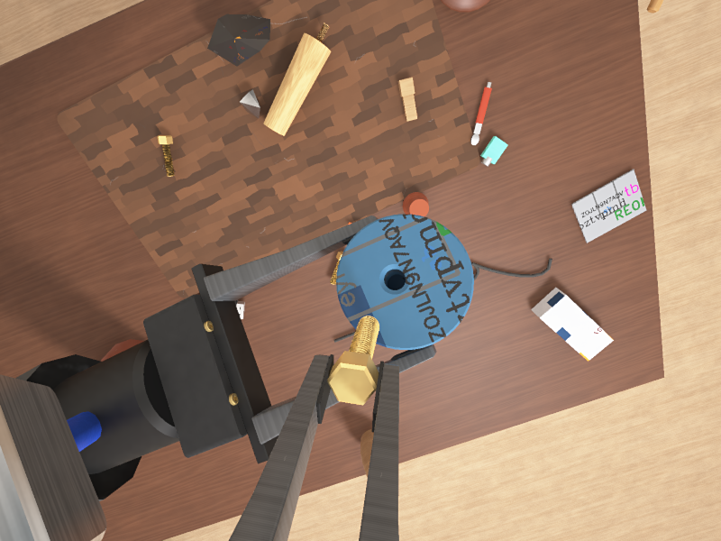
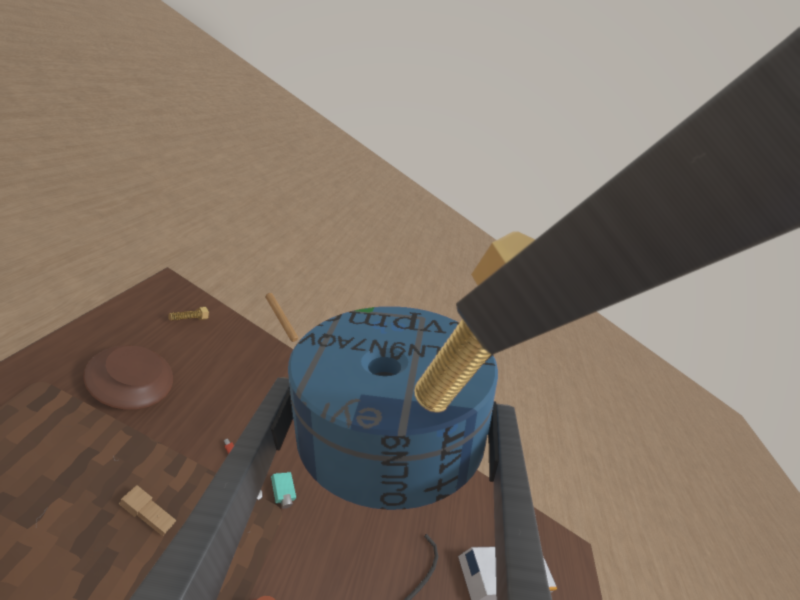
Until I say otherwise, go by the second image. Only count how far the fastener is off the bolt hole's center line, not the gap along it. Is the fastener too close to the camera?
Yes.
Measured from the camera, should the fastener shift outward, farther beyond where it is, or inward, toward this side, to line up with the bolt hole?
Outward
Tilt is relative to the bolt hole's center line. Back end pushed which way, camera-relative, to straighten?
Away from the camera.
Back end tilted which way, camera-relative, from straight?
Toward the camera.
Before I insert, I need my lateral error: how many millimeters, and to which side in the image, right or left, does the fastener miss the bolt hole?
11 mm, right
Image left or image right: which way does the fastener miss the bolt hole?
Image right
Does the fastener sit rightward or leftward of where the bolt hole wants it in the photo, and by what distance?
Rightward, 11 mm
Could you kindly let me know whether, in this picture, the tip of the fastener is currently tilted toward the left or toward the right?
The tip is tilted toward the left.
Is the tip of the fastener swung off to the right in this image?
No.
